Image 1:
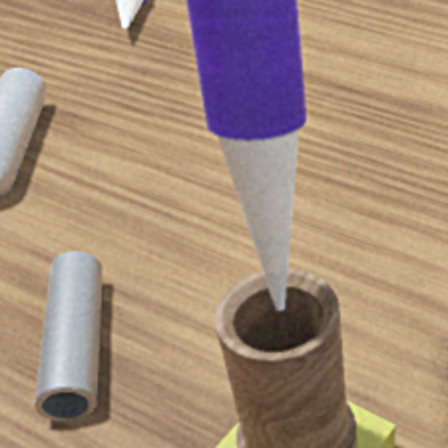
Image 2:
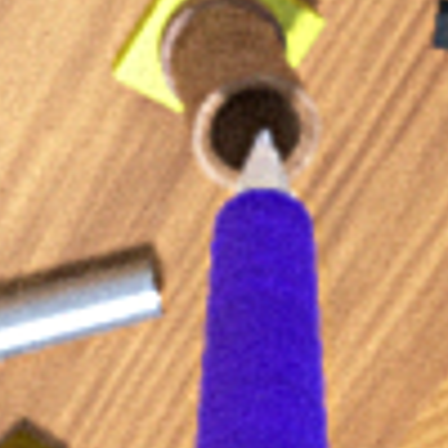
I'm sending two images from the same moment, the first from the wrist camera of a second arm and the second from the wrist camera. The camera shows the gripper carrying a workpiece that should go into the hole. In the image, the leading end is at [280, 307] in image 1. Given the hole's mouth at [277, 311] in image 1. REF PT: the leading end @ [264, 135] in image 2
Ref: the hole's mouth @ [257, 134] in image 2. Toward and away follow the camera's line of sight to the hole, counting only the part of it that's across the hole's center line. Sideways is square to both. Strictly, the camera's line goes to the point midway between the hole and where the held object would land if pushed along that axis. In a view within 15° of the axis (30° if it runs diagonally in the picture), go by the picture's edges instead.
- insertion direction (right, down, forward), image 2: [-0.18, -0.42, 0.89]
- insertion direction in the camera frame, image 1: [-0.02, 0.71, 0.70]
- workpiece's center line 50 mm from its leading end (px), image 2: [263, 268]
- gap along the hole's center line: 2 mm
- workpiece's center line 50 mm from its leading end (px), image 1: [248, 49]
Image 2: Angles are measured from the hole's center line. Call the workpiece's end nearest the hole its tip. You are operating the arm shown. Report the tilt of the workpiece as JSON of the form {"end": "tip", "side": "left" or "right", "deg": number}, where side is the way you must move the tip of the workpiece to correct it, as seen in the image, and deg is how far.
{"end": "tip", "side": "left", "deg": 10}
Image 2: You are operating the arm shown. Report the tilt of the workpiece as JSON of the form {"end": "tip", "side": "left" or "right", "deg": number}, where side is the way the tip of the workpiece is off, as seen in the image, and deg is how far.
{"end": "tip", "side": "right", "deg": 10}
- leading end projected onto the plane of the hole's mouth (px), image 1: [281, 314]
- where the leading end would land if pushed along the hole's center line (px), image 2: [262, 131]
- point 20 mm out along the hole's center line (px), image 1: [265, 235]
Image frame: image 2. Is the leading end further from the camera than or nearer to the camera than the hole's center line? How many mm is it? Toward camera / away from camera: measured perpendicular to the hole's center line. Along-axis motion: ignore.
0 mm
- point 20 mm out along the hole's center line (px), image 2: [276, 180]
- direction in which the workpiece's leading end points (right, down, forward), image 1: [0.00, 0.83, 0.56]
